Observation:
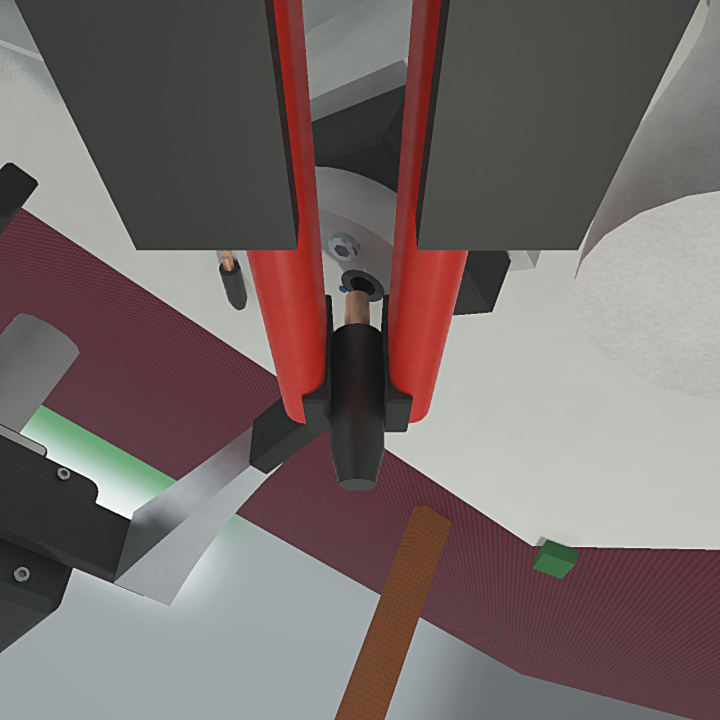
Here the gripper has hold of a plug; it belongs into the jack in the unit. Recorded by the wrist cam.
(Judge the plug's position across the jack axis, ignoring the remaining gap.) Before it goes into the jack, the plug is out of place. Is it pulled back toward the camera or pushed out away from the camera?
Pulled back
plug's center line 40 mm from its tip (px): (357, 465)
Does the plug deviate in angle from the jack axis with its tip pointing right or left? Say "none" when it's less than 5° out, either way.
left
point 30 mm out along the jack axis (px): (307, 394)
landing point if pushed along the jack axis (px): (363, 282)
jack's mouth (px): (362, 286)
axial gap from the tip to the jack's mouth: 3.9 mm
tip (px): (357, 295)
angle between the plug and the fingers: 90.0°
